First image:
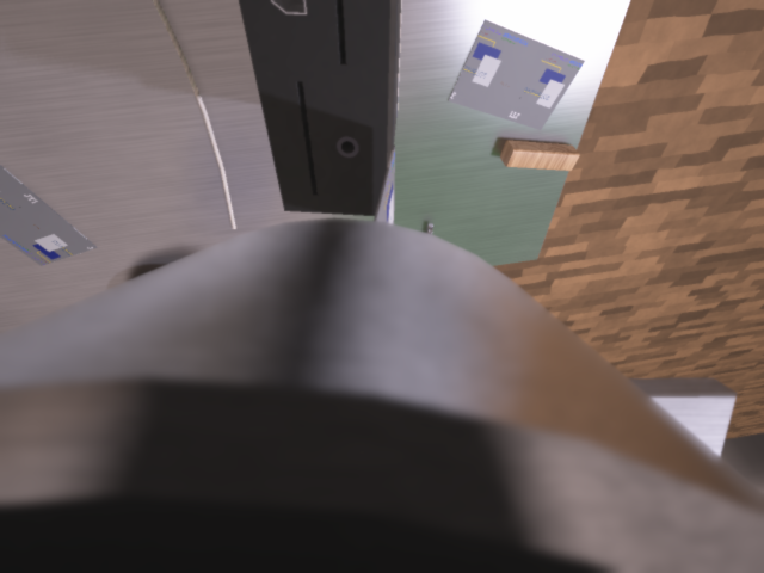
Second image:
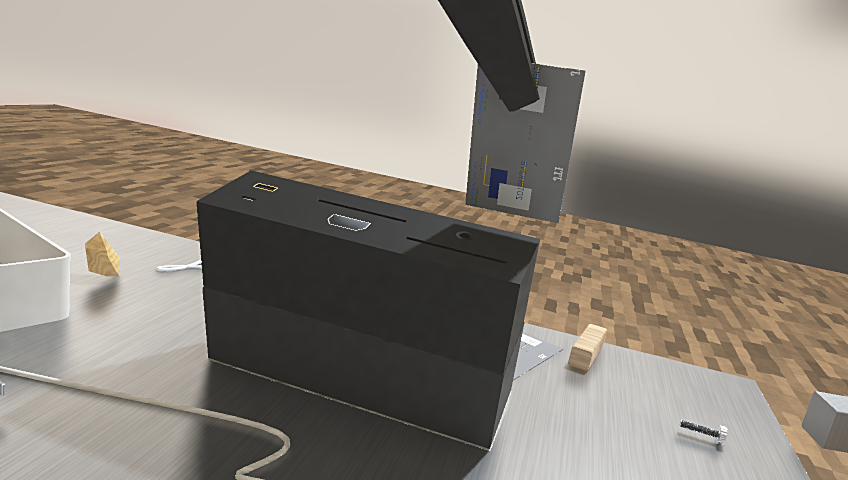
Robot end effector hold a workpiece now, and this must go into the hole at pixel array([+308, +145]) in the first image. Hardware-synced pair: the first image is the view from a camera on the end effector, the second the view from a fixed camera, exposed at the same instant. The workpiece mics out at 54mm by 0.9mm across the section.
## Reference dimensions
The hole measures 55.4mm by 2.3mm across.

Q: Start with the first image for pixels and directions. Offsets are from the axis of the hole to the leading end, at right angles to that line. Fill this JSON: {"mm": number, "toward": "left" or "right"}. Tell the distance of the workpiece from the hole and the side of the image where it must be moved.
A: {"mm": 43.6, "toward": "left"}

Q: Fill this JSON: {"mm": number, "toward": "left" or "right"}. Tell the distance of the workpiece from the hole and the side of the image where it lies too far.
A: {"mm": 43.6, "toward": "right"}

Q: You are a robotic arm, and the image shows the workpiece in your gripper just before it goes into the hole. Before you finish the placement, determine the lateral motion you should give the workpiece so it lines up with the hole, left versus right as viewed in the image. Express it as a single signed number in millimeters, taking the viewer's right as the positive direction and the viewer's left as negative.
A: -43.6 mm

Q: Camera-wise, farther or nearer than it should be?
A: Farther

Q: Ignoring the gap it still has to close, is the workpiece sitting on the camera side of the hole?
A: No

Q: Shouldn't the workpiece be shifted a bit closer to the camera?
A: Yes

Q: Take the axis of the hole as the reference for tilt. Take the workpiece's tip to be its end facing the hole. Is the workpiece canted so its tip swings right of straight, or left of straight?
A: Right

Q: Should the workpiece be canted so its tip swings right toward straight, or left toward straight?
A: Left
